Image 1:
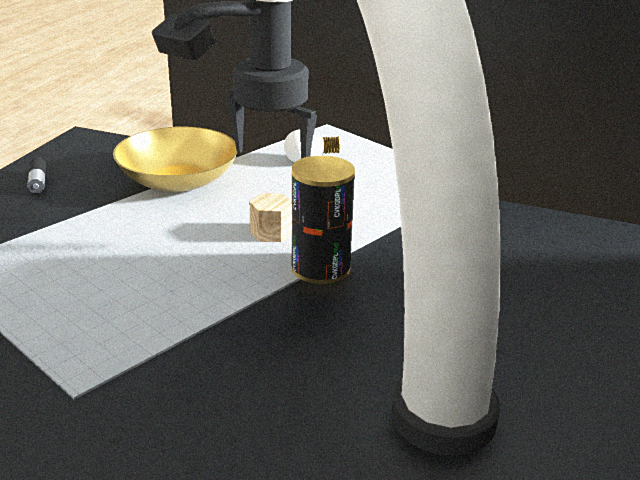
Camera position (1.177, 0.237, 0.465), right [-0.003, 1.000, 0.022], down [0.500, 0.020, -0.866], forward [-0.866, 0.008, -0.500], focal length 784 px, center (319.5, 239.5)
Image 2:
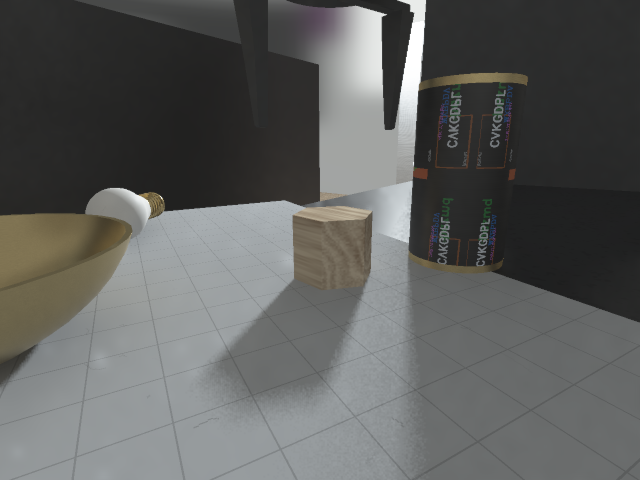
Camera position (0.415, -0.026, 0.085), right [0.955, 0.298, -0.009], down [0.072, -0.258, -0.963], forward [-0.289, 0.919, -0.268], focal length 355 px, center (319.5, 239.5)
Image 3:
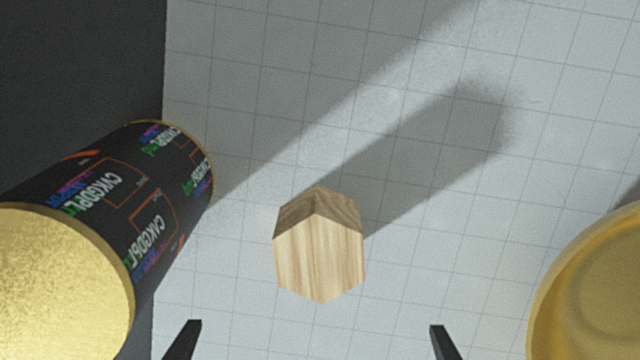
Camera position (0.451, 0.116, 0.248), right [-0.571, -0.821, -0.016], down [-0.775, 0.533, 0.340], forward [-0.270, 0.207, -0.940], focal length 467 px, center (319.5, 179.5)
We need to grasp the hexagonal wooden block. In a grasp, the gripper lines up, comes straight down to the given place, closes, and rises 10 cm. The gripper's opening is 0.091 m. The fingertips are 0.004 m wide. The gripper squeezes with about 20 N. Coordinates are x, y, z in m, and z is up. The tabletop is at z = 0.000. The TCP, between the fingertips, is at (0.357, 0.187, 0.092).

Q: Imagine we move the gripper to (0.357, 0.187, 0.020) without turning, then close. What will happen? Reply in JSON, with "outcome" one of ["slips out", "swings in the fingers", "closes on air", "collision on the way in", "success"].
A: {"outcome": "success"}
